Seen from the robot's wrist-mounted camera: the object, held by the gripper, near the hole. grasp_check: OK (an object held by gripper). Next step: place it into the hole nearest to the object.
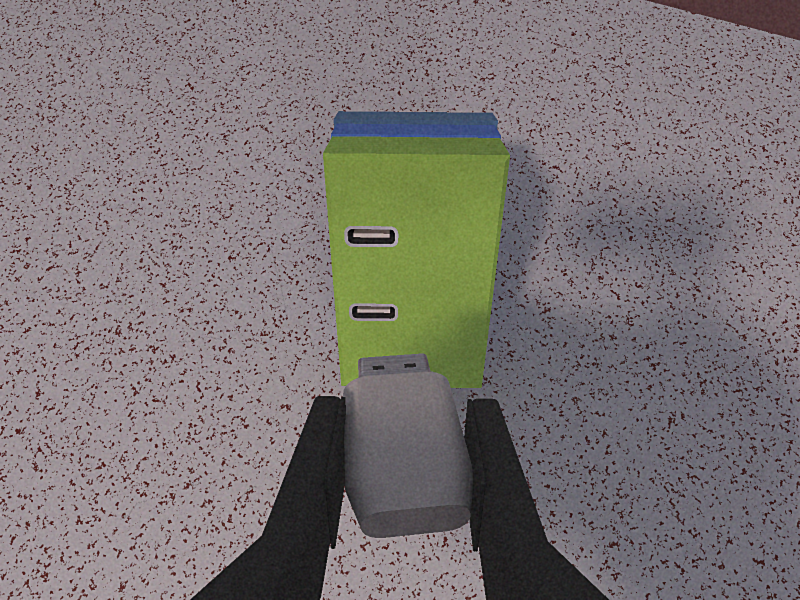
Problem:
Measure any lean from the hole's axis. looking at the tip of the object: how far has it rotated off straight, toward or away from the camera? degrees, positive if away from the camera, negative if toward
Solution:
-2°
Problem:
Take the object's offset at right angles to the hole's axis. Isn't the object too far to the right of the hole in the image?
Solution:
Yes
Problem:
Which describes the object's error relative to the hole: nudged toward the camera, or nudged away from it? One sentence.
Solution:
It's nudged toward the camera.
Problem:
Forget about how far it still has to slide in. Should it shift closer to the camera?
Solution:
No
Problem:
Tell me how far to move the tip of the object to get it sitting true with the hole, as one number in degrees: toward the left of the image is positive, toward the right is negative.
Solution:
-8°
